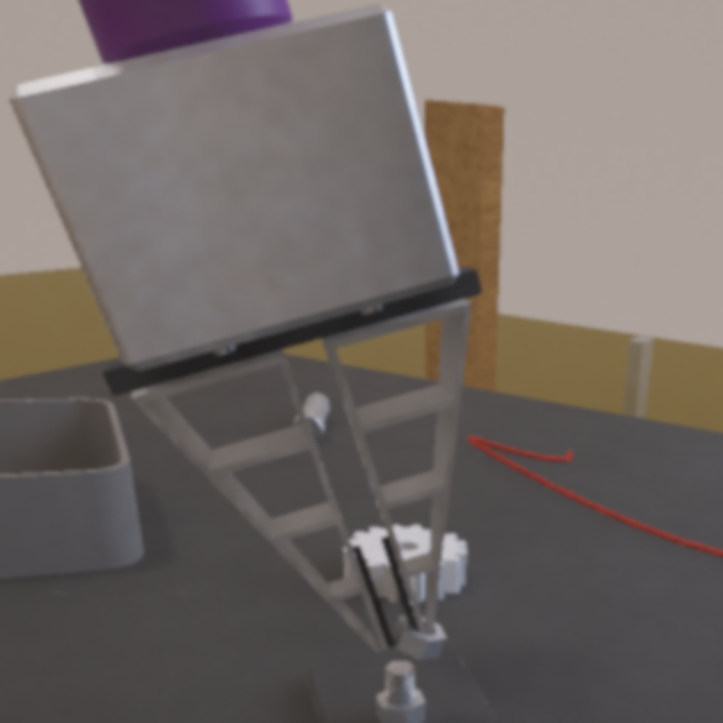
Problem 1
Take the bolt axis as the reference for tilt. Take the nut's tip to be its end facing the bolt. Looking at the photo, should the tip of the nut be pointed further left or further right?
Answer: It should be pointed further right.

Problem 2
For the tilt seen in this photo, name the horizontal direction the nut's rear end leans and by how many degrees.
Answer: Right, 19.4°

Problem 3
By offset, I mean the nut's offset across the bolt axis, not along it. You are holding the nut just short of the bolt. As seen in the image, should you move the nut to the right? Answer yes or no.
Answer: No
